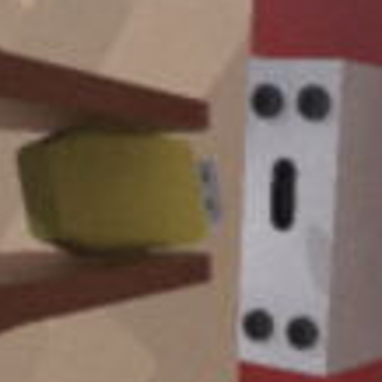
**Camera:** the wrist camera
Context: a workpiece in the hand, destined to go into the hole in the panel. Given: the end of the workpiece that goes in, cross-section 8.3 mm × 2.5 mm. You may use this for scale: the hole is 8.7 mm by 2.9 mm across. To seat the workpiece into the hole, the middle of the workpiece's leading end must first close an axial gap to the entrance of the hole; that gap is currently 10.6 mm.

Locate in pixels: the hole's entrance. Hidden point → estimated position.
[283, 194]
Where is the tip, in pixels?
[212, 192]
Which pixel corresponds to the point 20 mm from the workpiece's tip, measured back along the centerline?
[121, 192]
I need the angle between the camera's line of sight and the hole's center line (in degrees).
35
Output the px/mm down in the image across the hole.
7.5
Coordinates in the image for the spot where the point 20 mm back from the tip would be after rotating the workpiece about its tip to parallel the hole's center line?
[98, 195]
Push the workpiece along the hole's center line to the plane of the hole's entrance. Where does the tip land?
[261, 191]
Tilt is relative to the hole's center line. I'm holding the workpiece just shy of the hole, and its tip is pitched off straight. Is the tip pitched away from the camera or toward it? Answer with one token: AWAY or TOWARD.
AWAY
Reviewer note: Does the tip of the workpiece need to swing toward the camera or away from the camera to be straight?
The tip needs to swing 9° toward the camera.
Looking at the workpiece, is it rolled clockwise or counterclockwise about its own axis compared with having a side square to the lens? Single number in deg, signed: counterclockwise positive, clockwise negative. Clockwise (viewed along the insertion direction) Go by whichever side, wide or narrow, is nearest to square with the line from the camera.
10
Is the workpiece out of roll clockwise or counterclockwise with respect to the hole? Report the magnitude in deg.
14 degrees counterclockwise
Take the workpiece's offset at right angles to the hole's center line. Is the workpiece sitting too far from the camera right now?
Yes
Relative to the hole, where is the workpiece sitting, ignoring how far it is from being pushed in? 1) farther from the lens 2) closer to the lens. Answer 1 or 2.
1
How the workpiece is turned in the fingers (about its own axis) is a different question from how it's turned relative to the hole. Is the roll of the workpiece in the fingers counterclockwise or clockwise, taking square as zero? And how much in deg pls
10 degrees counterclockwise
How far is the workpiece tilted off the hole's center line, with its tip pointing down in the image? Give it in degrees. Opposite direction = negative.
1
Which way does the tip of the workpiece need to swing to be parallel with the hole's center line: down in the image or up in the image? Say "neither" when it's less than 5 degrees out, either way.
neither
